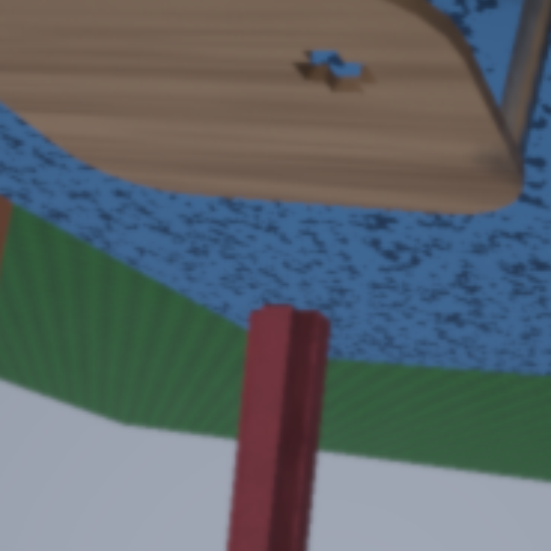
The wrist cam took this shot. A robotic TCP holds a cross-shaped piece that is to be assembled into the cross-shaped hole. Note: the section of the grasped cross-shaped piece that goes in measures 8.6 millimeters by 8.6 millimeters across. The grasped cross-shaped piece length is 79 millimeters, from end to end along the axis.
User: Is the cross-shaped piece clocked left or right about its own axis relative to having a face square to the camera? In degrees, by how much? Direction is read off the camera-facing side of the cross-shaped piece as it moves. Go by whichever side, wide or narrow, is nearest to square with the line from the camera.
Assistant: 23 deg left
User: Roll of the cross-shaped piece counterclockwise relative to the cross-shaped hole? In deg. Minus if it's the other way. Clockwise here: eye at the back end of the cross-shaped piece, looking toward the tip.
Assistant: -2
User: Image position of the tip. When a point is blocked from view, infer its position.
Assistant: (291, 313)
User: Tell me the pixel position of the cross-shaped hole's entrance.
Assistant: (334, 72)
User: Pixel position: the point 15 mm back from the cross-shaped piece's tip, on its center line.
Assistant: (277, 446)
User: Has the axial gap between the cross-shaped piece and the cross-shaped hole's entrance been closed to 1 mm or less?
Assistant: no
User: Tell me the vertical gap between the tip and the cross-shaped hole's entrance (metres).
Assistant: 0.0276
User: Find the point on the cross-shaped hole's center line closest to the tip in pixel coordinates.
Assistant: (282, 314)
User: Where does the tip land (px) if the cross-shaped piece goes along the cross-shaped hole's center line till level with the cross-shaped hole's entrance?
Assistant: (343, 69)
